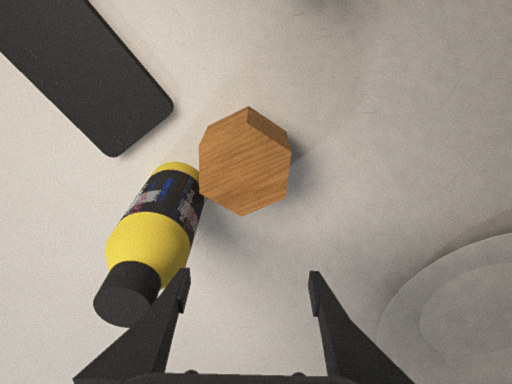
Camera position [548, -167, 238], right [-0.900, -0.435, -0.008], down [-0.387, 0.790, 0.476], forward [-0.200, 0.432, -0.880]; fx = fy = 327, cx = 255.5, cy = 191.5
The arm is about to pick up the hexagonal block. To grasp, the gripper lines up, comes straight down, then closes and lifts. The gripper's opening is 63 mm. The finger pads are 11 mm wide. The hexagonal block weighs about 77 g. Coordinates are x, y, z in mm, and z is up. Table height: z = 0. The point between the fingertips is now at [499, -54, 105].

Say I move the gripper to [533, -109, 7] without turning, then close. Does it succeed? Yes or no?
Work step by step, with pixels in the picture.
Open fingertips: [198, 108] and [287, 111]
Their height above the table: 7 mm
Way in: clear.
The fingers overlap it by 36 mm from their tips.
They meet a corner or a slope.
That's too steep for friction to hold.
Answer: No

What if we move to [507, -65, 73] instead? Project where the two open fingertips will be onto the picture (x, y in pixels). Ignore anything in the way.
[194, 221] and [299, 223]

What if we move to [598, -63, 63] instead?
[48, 155] and [157, 158]
